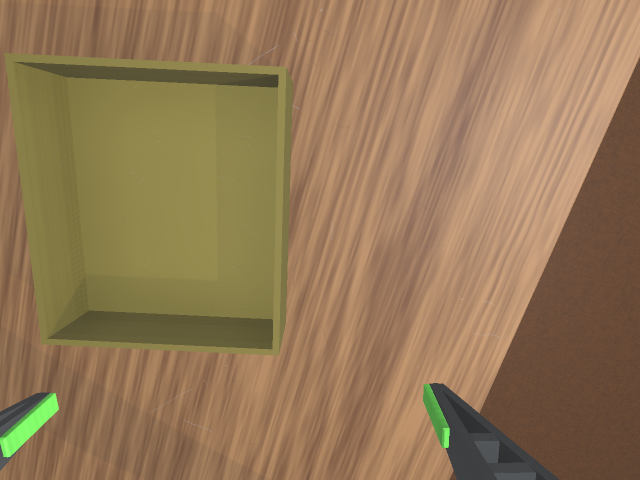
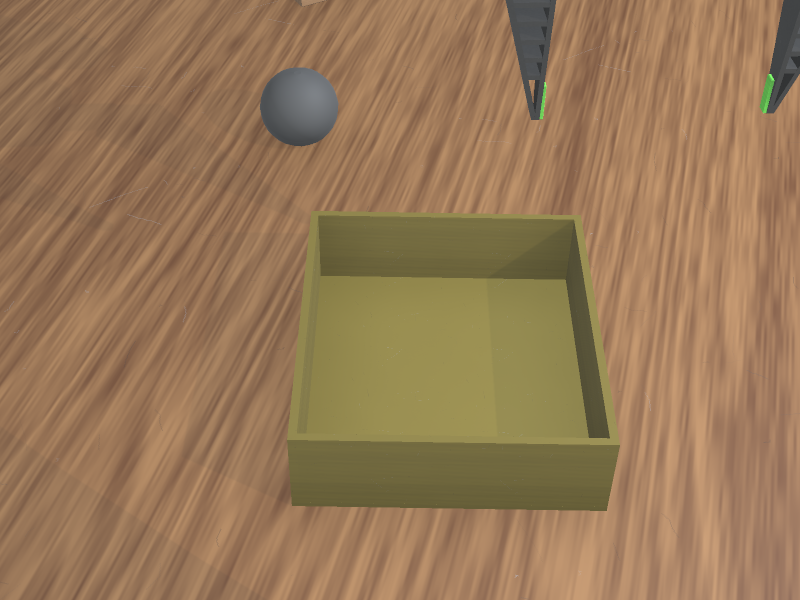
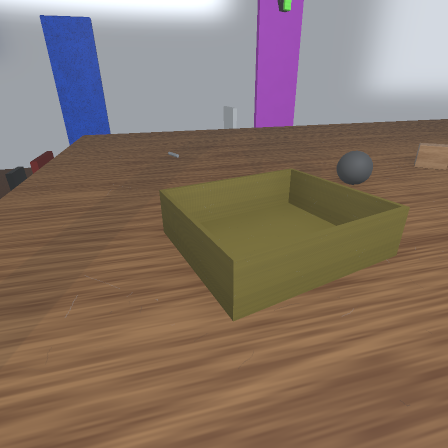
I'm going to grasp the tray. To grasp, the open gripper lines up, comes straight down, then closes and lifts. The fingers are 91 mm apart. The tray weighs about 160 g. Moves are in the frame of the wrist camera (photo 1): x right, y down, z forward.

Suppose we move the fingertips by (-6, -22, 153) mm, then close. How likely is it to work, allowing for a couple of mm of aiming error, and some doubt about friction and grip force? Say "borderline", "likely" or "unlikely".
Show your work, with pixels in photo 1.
Open fingertips: (209, 268) and (349, 264)
Their height above the table: 23 mm
Way in: clear.
The fingers overlap it by 23 mm from their tips.
Width at the pads: 3 mm
Once gripped, the pads press on it about 5° from head-on.
Weight: about 160 g
Center of mass: (174, 209), 78 mm horizontally from the middle of where it's gripped
The pads can hold that.
Answer: likely
